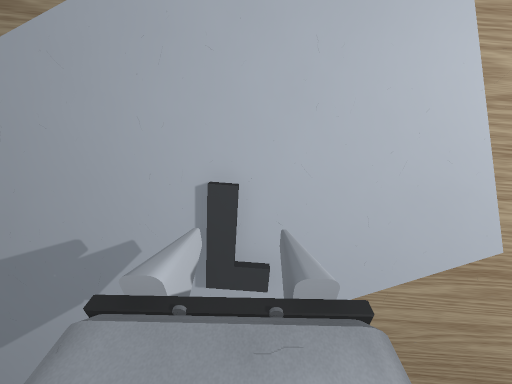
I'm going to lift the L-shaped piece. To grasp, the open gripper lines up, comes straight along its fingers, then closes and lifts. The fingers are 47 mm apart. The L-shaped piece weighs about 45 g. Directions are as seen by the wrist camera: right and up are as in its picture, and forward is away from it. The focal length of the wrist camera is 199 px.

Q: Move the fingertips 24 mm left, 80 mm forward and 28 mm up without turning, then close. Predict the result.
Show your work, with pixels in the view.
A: Open fingertips: (198, 190) and (245, 191)
Their height above the table: 8 mm
Way in: clear.
The fingers overlap it by 5 mm from their tips.
Width at the pads: 30 mm
Once gripped, the pads press on it head-on.
Weight: about 45 g
Center of mass: (229, 248)
The pads can hold that.
Answer: It's held firmly, and lifts cleanly.

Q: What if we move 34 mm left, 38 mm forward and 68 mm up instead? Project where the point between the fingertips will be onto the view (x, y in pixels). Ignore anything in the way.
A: (200, 139)

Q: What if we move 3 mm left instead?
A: (236, 237)
